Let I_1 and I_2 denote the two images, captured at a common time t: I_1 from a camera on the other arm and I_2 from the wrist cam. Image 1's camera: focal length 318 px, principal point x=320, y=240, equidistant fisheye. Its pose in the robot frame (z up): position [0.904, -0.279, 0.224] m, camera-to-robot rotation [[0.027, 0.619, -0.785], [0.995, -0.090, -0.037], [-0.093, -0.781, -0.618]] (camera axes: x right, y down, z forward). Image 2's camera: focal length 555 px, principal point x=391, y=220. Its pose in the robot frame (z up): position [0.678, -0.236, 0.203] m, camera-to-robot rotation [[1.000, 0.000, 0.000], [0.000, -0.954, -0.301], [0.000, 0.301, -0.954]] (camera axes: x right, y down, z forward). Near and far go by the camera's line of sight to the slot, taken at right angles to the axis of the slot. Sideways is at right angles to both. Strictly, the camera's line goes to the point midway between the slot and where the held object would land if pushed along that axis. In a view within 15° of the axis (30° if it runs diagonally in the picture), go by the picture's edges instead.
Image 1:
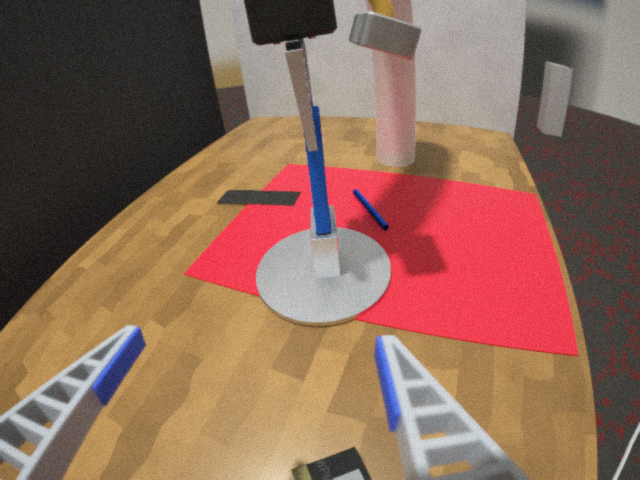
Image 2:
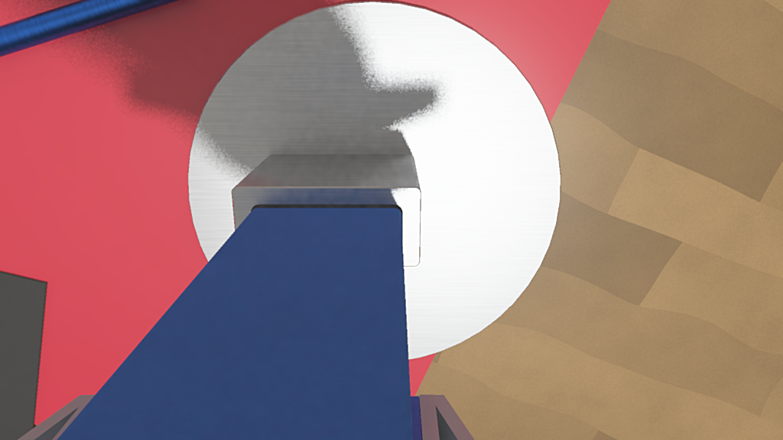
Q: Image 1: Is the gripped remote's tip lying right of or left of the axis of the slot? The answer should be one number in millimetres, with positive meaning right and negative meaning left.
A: 0

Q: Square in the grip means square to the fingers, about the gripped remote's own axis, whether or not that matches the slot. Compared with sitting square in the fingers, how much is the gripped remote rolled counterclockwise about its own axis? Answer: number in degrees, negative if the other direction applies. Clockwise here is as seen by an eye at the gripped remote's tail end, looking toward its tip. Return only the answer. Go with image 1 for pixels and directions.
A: 0
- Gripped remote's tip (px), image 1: x=323, y=220
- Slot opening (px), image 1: x=323, y=221
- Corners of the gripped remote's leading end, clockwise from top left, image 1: x=317, y=209, x=327, y=208, x=329, y=232, x=317, y=233
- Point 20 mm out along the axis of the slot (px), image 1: x=321, y=203
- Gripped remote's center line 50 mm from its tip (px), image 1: x=317, y=172
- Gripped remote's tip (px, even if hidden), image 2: x=327, y=228
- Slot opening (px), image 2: x=327, y=227
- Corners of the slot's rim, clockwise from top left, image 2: x=250, y=204, x=403, y=204, x=402, y=250, x=253, y=250
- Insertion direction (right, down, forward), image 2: [0.00, -0.30, 0.95]
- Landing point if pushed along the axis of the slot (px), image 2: x=327, y=227
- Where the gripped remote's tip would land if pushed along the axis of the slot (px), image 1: x=323, y=221
